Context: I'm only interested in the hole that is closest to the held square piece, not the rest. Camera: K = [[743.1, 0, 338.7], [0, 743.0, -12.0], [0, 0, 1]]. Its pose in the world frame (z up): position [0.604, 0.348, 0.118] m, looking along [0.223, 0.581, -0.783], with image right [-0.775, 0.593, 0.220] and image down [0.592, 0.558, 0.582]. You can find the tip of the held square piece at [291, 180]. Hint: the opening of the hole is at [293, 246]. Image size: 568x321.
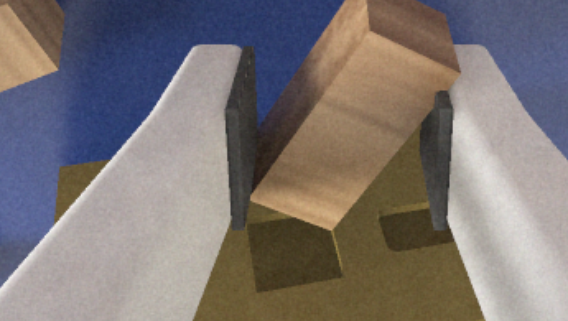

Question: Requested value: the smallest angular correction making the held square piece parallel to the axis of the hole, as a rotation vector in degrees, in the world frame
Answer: [1, -1, 29]
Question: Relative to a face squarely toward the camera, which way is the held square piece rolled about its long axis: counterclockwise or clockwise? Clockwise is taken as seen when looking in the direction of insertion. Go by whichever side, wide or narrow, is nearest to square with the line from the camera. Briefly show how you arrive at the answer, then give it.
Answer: Across its tip, its midline runs from [251, 164] to [330, 195]
Square to the camera, that would run from [256, 152] to [327, 208]
So it's rolled about 25° counterclockwise
=> Counterclockwise
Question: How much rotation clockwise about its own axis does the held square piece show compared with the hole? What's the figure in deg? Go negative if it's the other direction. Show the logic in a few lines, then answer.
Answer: Across its tip, its midline runs from [251, 164] to [330, 195]
Matched to the hole, that would run from [251, 172] to [329, 188]
So it's rolled about 12° clockwise
=> 12
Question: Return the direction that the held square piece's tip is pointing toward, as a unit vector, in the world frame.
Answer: [0.93, 0.37, -0.02]
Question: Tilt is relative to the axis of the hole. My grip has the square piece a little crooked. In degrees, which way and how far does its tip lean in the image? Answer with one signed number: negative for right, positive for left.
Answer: 28°
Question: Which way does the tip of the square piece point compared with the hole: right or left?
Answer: Left
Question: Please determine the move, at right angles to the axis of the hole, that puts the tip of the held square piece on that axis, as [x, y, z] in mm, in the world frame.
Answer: [-0.2, 0.1, 1.1]
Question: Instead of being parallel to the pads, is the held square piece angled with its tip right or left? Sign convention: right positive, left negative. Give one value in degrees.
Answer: -30
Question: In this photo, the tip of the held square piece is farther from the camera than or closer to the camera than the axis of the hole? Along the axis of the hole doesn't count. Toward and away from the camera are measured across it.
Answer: Farther
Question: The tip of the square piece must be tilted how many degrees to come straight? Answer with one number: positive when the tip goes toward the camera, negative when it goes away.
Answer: -4°
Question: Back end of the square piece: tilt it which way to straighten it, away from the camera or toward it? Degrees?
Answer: Toward the camera, 4°
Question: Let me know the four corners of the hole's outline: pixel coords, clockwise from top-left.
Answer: [245, 218], [326, 205], [345, 277], [256, 293]
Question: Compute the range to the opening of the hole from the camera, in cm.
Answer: 14.9 cm
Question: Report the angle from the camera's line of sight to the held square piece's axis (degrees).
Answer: 50 degrees
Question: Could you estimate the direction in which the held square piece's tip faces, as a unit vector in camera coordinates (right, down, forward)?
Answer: [-0.50, 0.75, 0.44]
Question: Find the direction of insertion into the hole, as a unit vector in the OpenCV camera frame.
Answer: [-0.04, 0.81, 0.59]
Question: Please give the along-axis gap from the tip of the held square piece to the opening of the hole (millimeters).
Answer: 17.8 mm
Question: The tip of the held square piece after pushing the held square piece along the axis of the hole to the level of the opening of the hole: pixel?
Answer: [291, 241]
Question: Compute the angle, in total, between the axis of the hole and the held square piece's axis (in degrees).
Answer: 29 degrees
